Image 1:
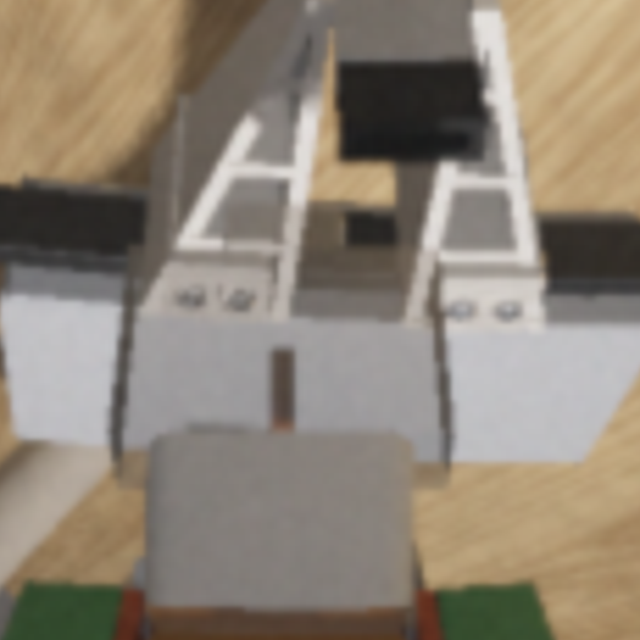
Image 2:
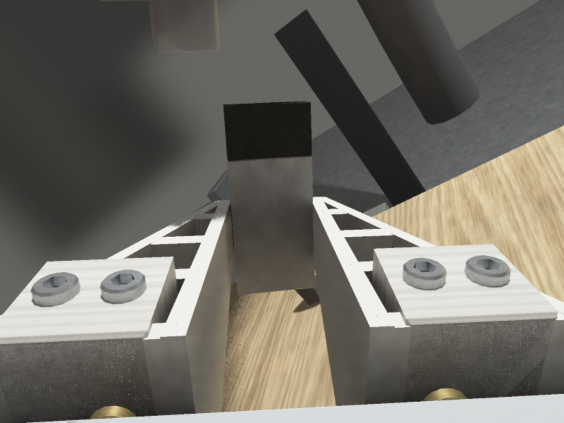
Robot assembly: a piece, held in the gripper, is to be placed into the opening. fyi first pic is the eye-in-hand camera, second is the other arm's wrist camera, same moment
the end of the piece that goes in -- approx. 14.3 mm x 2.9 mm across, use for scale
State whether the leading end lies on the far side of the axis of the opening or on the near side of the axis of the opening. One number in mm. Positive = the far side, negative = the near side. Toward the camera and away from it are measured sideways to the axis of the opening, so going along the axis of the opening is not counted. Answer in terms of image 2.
-0.6
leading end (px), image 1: [284, 210]
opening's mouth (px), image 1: [412, 142]
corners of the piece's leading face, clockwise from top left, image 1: [228, 202], [340, 202], [340, 217], [229, 217]
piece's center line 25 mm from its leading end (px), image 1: [282, 376]
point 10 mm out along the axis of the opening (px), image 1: [417, 198]
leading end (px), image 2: [188, 51]
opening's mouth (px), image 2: [265, 103]
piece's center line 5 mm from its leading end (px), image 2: [185, 26]
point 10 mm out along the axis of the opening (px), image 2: [263, 57]
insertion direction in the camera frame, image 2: [0.04, 0.96, 0.27]
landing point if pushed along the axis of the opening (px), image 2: [193, 106]
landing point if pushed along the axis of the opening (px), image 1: [285, 144]
